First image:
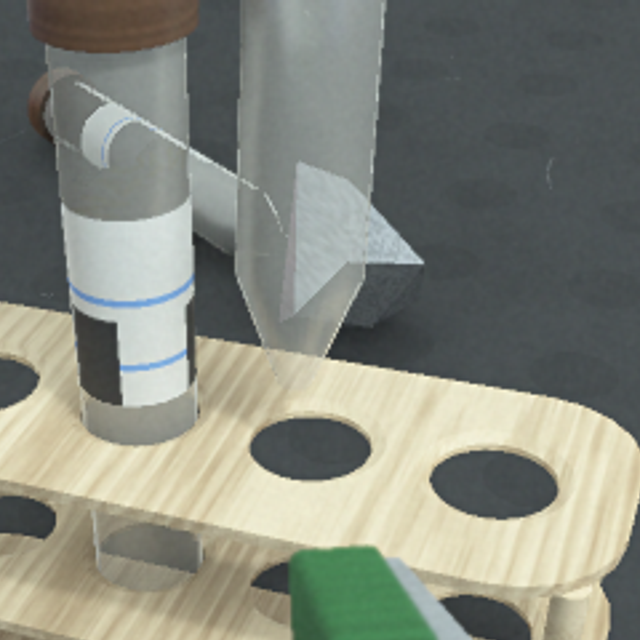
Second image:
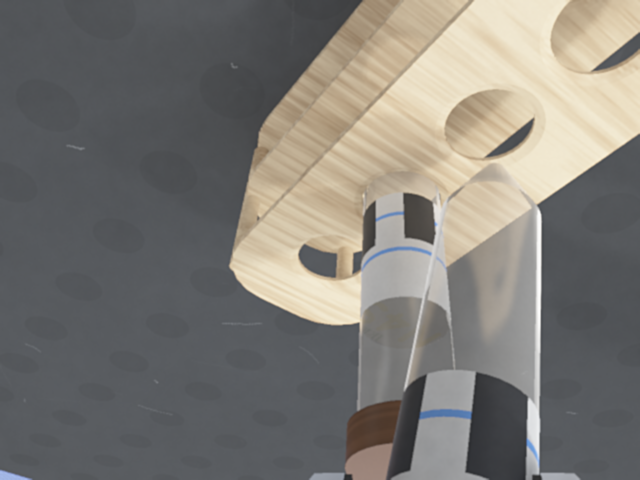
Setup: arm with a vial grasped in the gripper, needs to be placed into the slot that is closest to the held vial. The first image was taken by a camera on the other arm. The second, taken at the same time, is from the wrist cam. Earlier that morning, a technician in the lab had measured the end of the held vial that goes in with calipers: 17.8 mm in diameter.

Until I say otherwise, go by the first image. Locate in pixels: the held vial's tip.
(294, 385)

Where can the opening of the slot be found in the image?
(310, 439)

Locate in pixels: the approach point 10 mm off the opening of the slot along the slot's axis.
(312, 380)

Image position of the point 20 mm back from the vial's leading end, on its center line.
(301, 244)

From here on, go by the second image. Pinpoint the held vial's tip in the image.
(494, 171)

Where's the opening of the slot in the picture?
(489, 129)

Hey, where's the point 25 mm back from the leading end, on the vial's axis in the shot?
(485, 254)

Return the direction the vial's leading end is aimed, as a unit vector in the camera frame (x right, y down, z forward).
[0.27, -0.65, 0.72]

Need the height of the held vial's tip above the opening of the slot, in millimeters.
10.0

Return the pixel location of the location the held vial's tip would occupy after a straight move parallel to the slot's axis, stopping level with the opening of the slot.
(488, 140)

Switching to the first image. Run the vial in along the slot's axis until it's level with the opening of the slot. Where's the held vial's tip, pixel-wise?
(292, 444)

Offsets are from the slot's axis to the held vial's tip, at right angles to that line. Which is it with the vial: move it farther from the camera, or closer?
Move it farther from the camera, 1.3 mm.

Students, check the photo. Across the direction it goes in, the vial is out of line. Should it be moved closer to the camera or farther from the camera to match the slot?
Farther

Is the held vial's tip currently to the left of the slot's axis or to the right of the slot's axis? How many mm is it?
2.6 mm left

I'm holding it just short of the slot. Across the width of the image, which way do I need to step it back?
To the right.

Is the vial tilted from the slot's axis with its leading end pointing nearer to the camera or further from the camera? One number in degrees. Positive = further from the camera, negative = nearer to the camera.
-13

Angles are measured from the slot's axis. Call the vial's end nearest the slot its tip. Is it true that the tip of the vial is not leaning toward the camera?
No

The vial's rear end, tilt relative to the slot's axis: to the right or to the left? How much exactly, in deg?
1° right
